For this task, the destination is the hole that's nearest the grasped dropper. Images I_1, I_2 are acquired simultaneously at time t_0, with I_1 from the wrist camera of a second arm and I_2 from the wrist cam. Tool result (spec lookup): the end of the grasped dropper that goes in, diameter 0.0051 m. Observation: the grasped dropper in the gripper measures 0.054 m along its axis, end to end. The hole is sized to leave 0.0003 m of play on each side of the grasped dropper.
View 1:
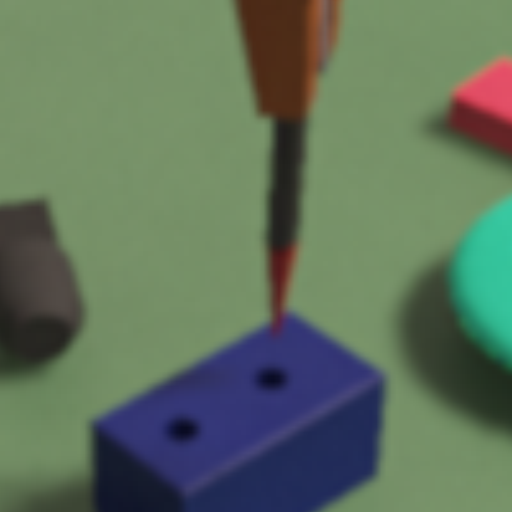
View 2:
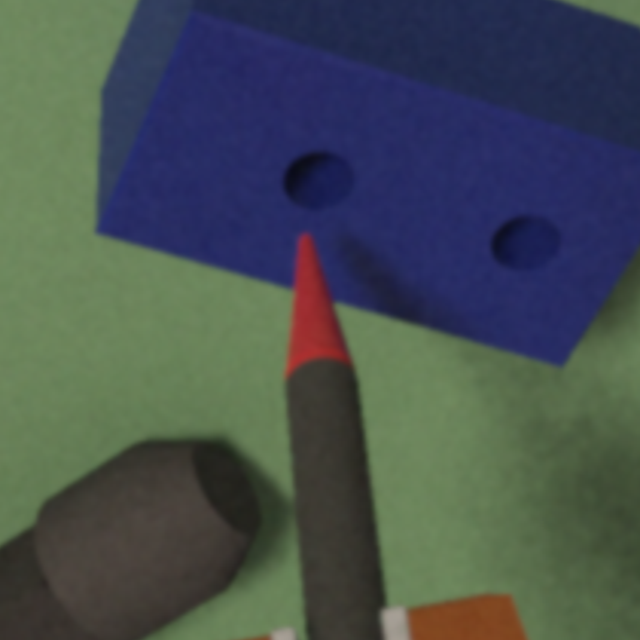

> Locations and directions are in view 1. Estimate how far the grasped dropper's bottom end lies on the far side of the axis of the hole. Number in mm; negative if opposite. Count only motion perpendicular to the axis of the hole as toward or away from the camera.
+1.3
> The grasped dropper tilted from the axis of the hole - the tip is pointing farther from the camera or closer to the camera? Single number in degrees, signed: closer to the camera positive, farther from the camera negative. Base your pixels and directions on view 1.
-1
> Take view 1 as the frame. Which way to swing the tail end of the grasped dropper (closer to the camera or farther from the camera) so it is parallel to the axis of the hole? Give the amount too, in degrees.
1° farther
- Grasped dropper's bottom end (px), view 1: (275,335)
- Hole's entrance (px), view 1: (270,378)
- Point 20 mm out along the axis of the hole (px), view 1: (273,272)
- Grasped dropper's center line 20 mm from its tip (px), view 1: (283,225)
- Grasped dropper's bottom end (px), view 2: (306,239)
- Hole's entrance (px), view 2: (318,181)
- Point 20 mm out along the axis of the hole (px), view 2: (335,344)
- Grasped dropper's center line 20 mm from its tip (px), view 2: (324,407)
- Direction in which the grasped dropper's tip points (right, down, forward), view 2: [-0.02, -0.59, 0.80]
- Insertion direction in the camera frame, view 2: [-0.01, -0.62, 0.78]
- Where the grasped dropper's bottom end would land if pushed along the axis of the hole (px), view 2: (301,182)
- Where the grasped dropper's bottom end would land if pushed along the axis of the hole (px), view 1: (274,373)
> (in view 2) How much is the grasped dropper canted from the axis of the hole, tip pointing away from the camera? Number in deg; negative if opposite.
+2
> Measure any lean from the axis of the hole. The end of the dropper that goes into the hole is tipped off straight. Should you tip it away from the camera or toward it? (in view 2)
toward
